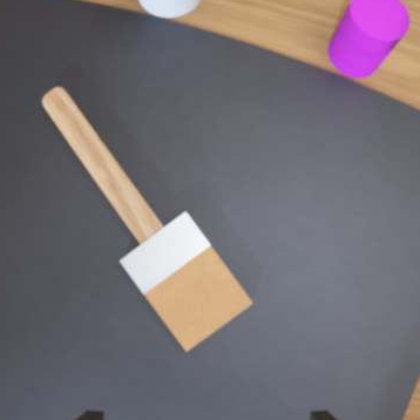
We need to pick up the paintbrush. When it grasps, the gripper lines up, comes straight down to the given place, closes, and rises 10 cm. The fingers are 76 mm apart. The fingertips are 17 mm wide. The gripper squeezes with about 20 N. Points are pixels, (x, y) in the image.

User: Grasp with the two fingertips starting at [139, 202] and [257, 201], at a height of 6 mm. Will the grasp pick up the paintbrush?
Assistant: No
